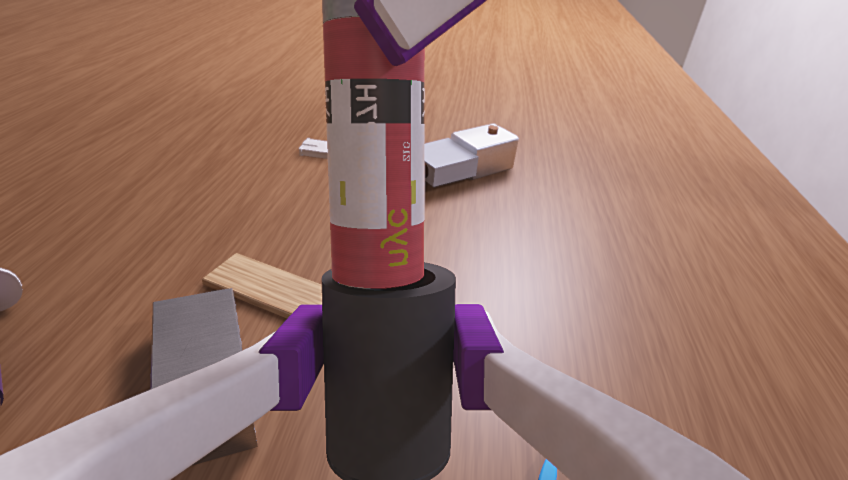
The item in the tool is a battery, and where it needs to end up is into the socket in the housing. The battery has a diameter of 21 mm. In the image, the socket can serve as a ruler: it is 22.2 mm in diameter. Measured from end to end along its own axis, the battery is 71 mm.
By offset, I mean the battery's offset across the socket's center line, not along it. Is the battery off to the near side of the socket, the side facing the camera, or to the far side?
near

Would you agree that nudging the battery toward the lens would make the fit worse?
Yes

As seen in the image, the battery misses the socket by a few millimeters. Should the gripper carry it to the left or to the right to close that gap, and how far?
To the right, 2.6 mm

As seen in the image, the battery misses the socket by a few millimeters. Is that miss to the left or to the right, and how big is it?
To the left, 2.6 mm
